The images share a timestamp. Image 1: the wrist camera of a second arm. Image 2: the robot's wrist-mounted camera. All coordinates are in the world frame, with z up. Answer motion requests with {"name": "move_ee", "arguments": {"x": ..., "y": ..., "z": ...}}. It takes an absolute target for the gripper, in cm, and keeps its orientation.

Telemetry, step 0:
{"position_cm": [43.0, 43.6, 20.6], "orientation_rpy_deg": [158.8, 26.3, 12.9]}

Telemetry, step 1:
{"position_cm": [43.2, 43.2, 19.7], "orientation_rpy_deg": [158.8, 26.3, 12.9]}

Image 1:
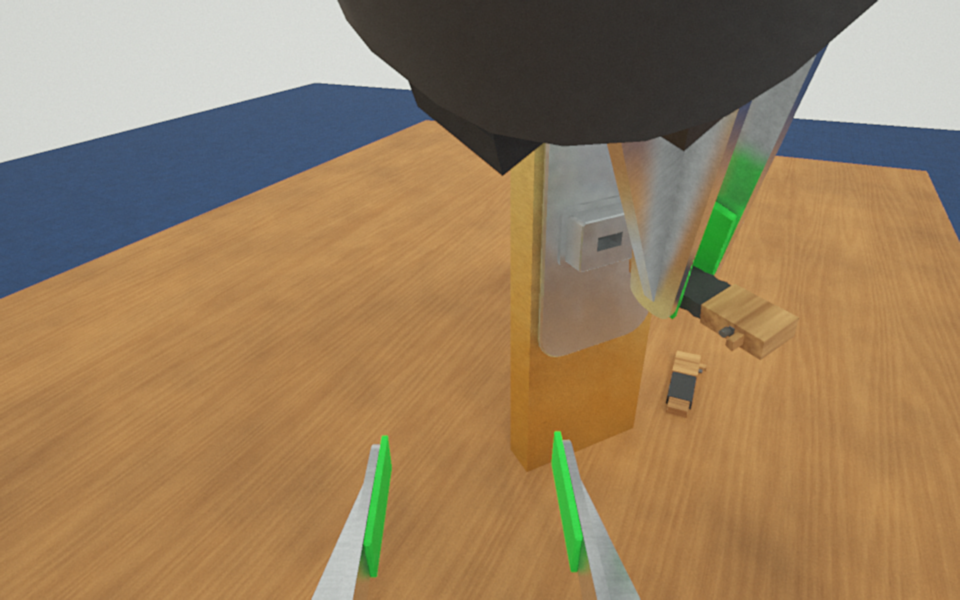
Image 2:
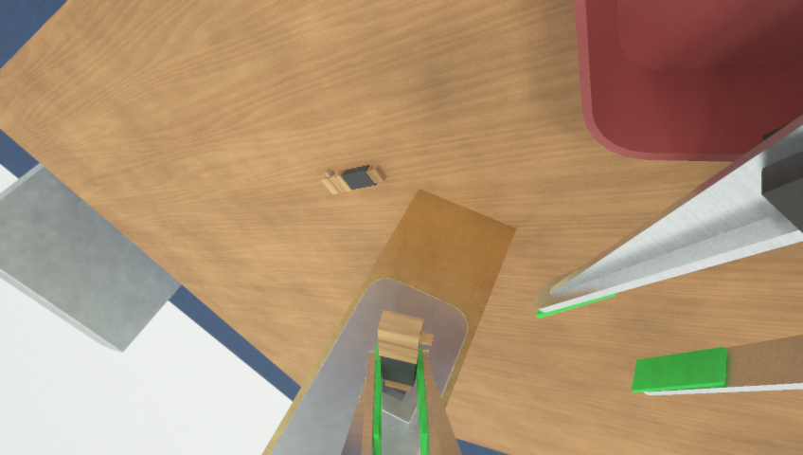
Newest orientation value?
[158.8, 26.3, 12.9]
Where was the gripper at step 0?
[43.0, 43.6, 20.6]
